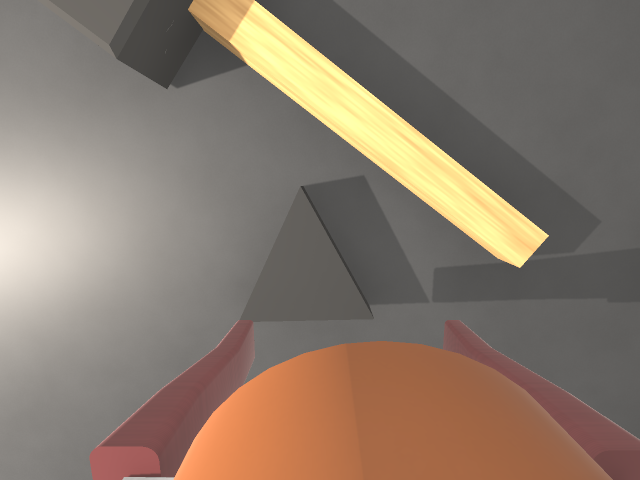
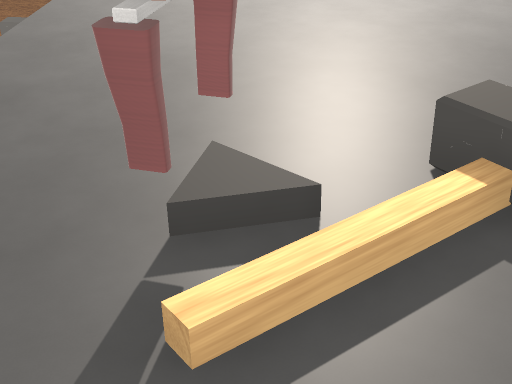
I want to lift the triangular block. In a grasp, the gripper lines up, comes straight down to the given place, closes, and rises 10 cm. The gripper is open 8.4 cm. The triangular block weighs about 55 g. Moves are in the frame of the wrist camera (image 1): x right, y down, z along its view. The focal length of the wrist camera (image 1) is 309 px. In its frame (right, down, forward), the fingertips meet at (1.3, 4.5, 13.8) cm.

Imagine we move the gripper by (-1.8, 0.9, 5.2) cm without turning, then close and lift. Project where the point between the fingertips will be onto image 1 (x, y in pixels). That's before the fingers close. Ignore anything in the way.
(311, 327)

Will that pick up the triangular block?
No
